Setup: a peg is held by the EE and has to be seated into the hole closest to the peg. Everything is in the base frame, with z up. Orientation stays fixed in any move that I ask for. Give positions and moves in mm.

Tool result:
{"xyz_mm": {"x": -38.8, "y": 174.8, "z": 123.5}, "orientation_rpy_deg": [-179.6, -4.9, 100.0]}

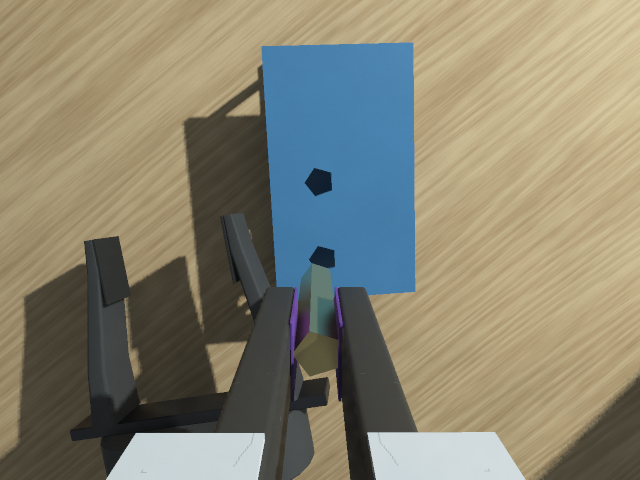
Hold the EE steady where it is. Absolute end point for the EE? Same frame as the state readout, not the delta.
{"x": -38.8, "y": 174.8, "z": 123.5}
